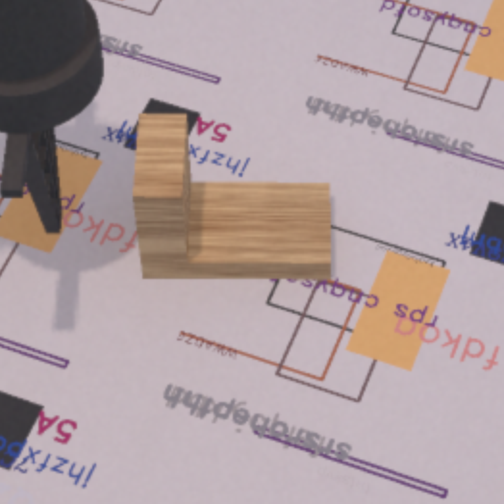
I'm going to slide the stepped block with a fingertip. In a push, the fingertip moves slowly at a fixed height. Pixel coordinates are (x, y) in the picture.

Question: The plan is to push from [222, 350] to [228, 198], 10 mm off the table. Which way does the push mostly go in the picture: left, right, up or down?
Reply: up

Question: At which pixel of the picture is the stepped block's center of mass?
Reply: [202, 210]

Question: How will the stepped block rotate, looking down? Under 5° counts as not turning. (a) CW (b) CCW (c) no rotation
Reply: b
